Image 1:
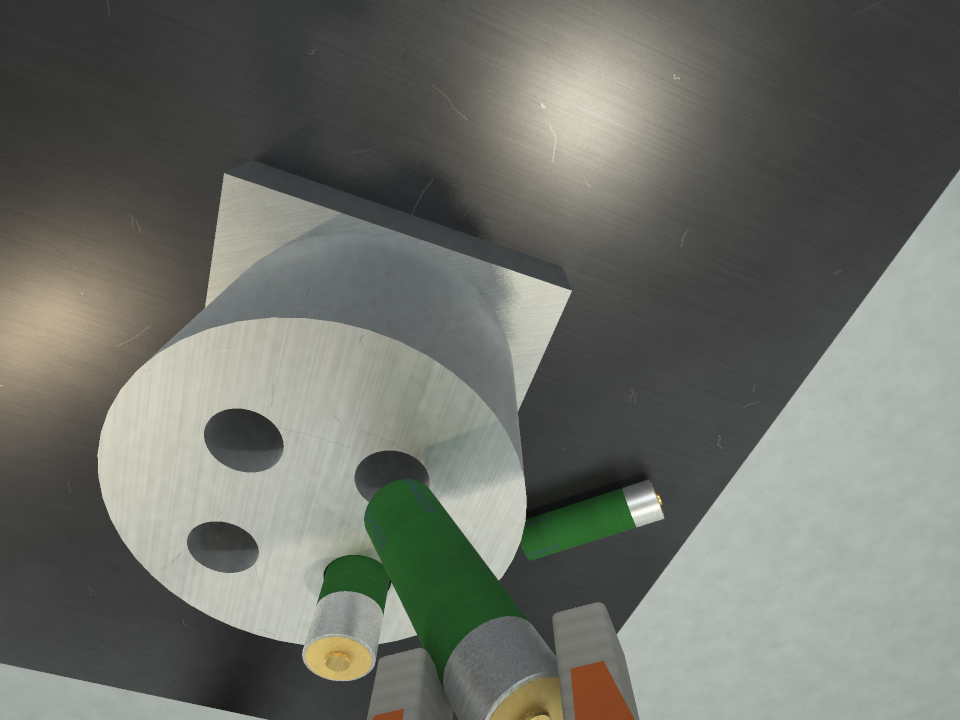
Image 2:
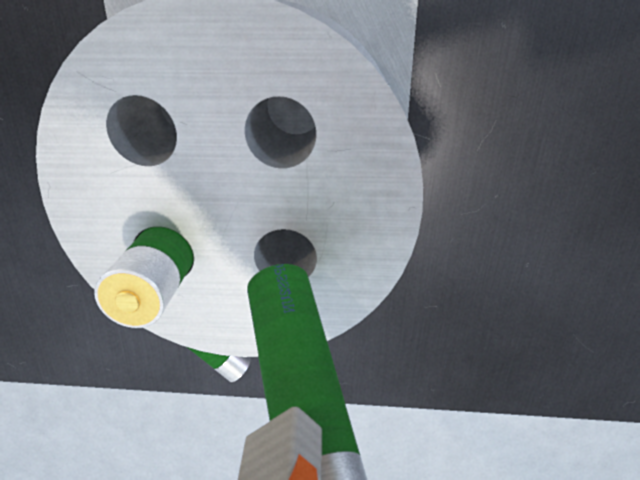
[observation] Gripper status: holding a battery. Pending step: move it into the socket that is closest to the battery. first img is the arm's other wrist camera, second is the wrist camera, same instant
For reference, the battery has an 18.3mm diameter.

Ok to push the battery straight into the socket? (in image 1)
No. Swing the battery's tail end 23° to the left and 15° further from the camera, pivoting on its tip. Move the battery 3.5 mm to the left and 1.7 mm nearer to the camera. Then guide it straight in.
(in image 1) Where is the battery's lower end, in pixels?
(400, 512)
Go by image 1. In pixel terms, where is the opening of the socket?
(392, 480)
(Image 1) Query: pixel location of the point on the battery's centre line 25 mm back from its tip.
(436, 571)
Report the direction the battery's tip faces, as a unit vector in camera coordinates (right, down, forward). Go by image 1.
[-0.43, -0.27, 0.86]
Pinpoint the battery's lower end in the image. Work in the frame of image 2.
(277, 283)
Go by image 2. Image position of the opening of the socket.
(285, 257)
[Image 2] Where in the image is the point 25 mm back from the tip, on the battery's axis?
(295, 359)
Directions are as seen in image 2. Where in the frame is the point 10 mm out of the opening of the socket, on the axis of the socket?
(281, 274)
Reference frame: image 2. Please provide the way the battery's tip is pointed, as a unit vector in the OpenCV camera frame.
[-0.24, -0.72, 0.65]
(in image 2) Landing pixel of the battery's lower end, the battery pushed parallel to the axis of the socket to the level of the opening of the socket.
(281, 268)
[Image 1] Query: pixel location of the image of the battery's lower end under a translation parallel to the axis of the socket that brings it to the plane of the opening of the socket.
(404, 487)
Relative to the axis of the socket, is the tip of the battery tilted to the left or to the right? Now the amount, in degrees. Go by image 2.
Left, 21°
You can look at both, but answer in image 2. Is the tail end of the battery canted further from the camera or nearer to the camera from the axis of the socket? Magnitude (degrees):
Further, 17°
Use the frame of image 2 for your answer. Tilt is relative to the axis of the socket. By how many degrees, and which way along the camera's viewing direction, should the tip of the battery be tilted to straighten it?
17° away from the camera
